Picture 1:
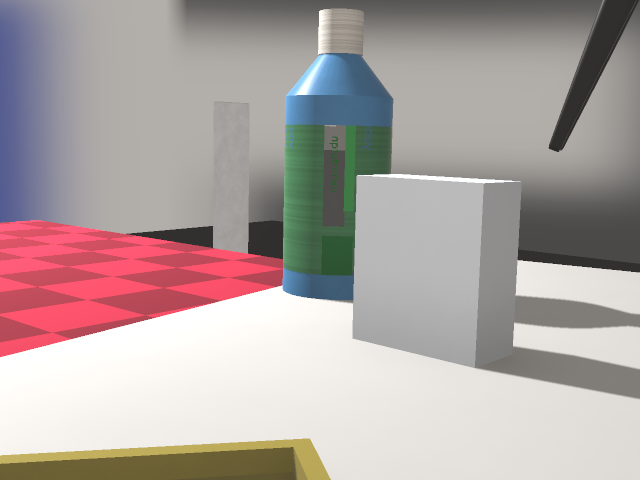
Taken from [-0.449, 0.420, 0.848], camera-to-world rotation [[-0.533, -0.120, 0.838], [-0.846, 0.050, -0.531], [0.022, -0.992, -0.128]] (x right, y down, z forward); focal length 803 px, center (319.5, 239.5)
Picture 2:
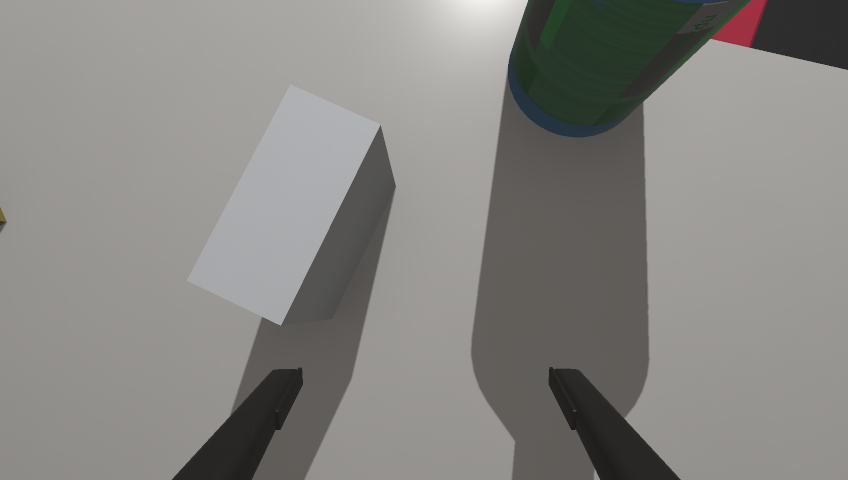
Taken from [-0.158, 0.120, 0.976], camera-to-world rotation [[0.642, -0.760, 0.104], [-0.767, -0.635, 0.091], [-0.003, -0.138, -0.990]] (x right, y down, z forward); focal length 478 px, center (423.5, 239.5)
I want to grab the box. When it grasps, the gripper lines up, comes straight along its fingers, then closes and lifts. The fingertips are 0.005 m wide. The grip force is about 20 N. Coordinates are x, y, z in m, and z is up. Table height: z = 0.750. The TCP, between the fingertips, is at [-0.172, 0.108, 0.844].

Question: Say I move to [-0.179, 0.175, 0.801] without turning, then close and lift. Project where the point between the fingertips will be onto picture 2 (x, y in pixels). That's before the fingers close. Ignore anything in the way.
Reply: [275, 251]

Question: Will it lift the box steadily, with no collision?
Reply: Yes.

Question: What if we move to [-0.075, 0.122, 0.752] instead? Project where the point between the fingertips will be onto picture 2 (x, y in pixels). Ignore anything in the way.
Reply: [532, 170]

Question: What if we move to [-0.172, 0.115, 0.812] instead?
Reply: [411, 346]
